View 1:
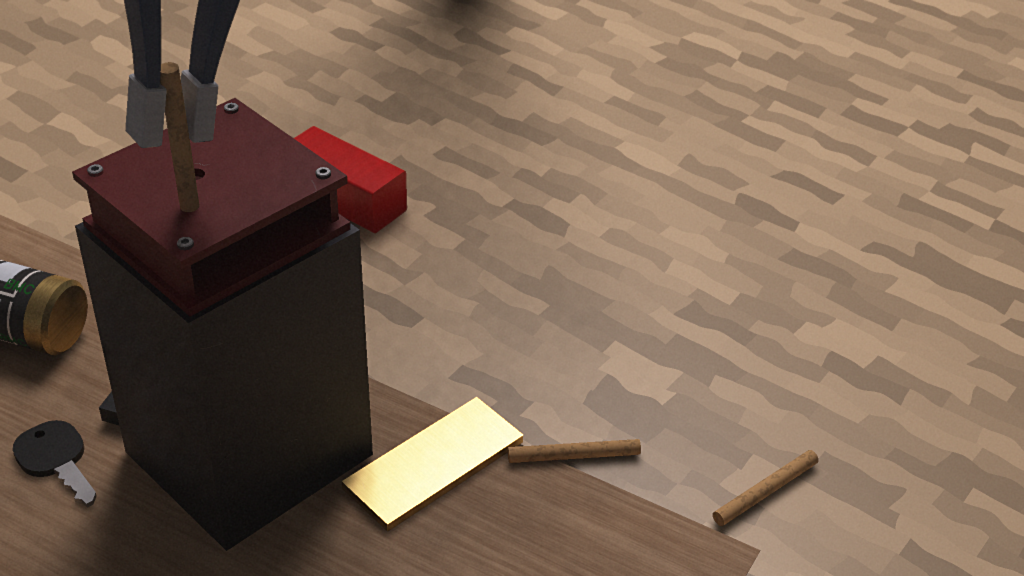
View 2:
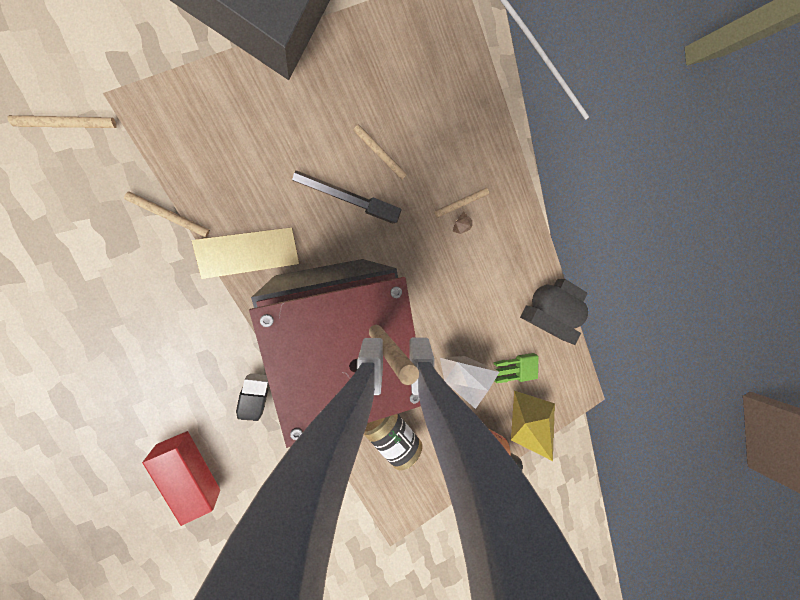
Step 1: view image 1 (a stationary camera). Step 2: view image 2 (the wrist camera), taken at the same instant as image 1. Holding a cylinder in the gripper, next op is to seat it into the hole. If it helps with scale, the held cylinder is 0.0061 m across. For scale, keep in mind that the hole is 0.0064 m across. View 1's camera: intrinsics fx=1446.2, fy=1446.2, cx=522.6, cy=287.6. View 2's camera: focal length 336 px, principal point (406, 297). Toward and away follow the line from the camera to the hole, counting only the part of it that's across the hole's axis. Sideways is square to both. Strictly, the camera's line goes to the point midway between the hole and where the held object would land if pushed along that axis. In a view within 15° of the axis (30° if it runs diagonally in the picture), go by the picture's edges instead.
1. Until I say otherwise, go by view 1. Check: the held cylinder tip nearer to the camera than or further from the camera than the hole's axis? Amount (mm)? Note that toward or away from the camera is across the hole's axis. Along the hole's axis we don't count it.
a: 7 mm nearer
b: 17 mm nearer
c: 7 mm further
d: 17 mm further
b

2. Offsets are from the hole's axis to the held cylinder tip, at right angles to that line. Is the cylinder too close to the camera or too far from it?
Too close
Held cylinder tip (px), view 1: (189, 206)
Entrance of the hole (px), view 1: (195, 174)
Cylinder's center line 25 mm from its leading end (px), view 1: (179, 141)
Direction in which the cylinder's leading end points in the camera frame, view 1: [-0.03, 0.75, 0.66]
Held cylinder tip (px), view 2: (375, 331)
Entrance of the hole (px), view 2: (356, 365)
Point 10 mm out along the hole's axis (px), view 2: (359, 374)
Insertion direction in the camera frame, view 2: [-0.28, -0.15, 0.95]
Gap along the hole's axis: 0 mm
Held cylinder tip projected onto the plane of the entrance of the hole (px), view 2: (375, 331)
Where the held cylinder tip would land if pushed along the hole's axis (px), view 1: (189, 206)
